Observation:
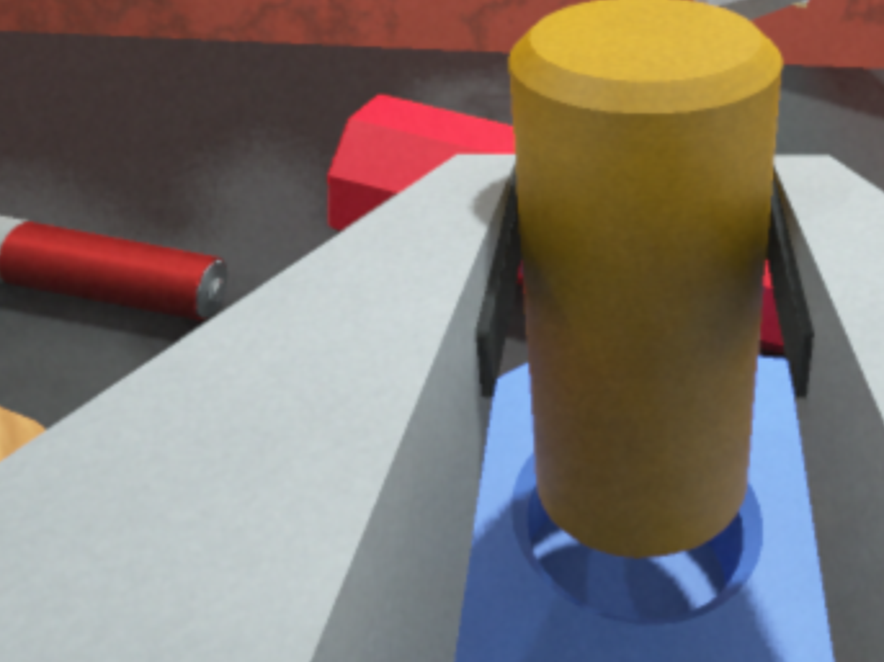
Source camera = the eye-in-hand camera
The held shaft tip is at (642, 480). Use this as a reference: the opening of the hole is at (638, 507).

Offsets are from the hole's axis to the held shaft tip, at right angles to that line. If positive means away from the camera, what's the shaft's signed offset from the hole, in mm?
+1.0 mm
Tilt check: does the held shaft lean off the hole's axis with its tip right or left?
right
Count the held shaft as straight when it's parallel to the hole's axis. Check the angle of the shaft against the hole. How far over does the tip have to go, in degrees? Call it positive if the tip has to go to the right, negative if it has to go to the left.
-8°
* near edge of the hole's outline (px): (619, 604)
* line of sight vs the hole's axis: 41°
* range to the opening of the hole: 12.3 cm
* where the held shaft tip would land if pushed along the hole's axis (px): (638, 501)
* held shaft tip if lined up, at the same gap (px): (642, 487)
